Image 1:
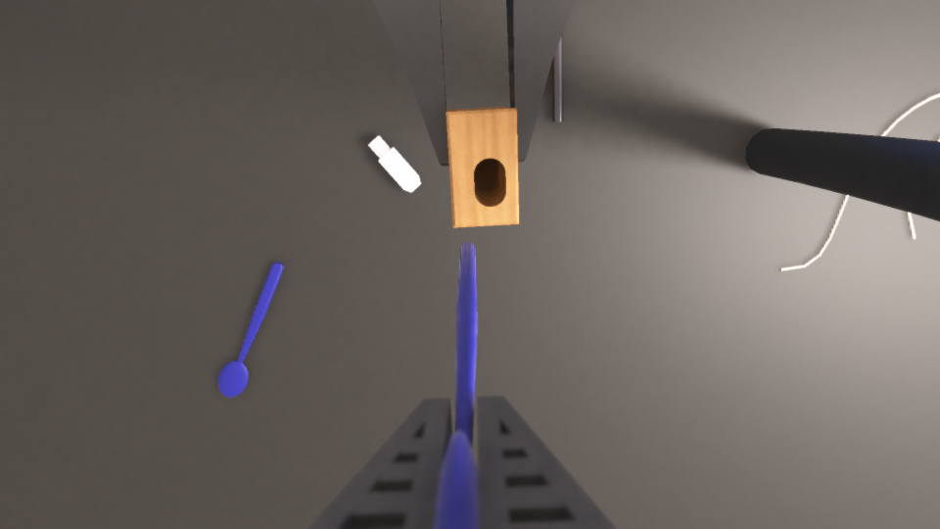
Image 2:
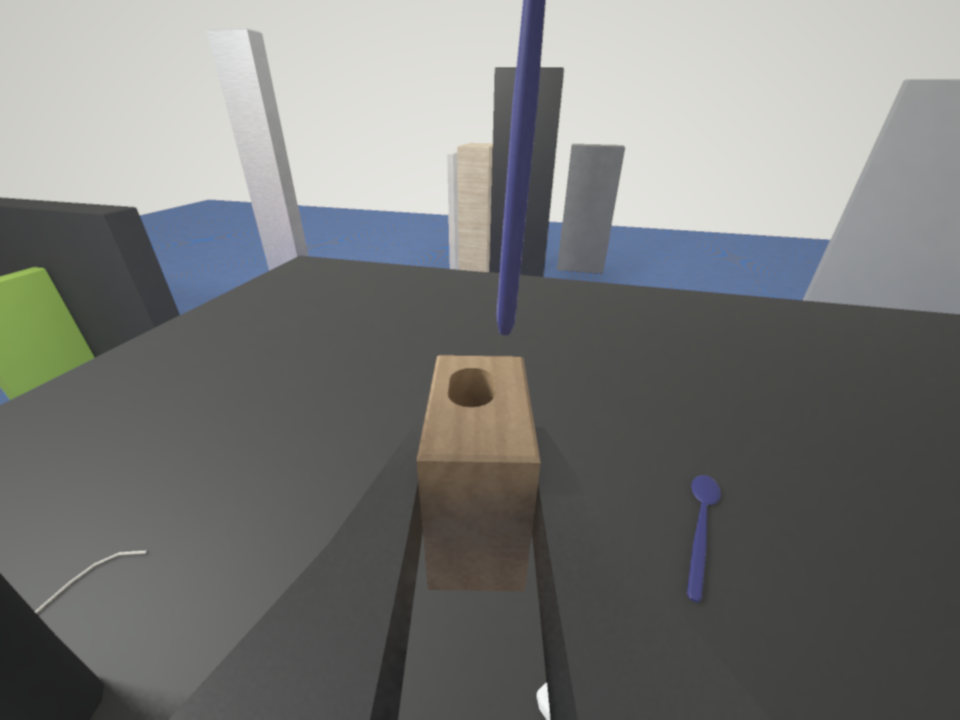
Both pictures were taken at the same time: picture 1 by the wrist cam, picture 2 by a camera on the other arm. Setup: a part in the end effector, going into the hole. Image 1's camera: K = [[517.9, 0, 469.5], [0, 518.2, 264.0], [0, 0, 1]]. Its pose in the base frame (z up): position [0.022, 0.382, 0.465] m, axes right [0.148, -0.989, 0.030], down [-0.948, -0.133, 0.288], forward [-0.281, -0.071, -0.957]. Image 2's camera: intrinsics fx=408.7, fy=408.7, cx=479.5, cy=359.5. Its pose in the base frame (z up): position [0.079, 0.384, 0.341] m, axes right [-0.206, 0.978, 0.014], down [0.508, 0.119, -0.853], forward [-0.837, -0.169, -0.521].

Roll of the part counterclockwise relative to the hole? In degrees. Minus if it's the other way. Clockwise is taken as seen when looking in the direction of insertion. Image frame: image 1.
0
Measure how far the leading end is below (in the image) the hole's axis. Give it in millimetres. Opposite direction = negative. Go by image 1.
24.7
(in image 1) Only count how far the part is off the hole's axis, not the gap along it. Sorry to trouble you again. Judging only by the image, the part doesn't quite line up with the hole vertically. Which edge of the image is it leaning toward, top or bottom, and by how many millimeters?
Bottom, 24.7 mm
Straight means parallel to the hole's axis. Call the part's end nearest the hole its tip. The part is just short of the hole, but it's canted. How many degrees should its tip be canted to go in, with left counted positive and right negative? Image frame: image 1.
+2°
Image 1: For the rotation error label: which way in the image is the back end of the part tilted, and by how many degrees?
Left, 2°
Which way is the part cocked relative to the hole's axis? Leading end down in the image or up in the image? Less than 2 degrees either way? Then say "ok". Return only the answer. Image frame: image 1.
ok
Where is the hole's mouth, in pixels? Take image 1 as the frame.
(490, 182)
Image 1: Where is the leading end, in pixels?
(468, 253)
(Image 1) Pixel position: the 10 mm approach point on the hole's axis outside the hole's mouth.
(492, 187)
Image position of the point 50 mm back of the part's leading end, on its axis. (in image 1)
(467, 307)
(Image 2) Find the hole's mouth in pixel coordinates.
(471, 386)
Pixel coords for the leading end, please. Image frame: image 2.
(504, 330)
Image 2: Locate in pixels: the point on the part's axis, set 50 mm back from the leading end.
(522, 132)
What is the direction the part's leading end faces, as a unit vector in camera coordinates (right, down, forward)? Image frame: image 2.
[-0.05, 0.86, 0.51]
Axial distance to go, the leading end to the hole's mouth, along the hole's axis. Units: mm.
3.2 mm
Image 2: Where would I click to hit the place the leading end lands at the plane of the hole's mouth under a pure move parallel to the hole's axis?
(504, 340)
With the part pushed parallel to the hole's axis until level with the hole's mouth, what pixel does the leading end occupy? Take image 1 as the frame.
(468, 251)
